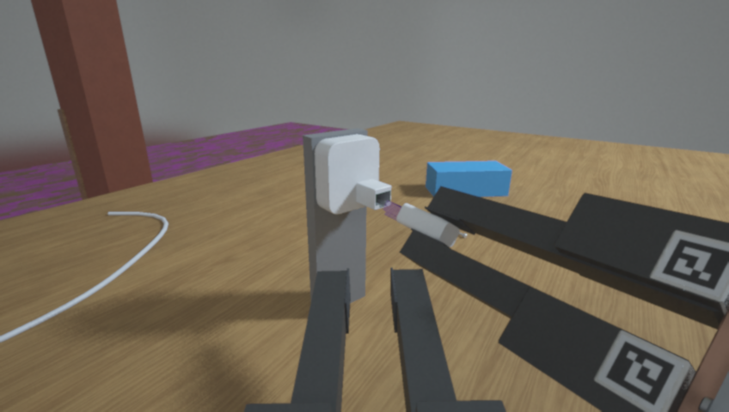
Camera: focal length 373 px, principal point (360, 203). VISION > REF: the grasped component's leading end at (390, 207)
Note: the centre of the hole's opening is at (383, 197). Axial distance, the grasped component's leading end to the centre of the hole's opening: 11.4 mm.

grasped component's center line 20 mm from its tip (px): (412, 218)
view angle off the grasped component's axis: 45.1°
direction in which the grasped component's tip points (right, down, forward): [-0.58, -0.29, 0.76]
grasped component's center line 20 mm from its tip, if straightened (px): (414, 217)
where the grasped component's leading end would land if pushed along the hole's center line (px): (378, 202)
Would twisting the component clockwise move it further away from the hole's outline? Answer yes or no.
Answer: Yes
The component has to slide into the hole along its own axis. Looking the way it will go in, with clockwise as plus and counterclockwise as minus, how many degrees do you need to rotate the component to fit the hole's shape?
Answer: -34.1°
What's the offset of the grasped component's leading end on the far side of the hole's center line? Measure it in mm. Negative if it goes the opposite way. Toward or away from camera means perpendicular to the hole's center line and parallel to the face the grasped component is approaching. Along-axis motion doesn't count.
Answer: -2.5
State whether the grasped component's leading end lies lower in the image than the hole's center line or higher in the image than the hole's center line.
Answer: lower
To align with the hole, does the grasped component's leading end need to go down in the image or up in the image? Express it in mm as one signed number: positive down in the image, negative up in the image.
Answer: -4.1
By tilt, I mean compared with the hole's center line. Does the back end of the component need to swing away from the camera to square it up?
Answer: Yes
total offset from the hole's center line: 4.8 mm
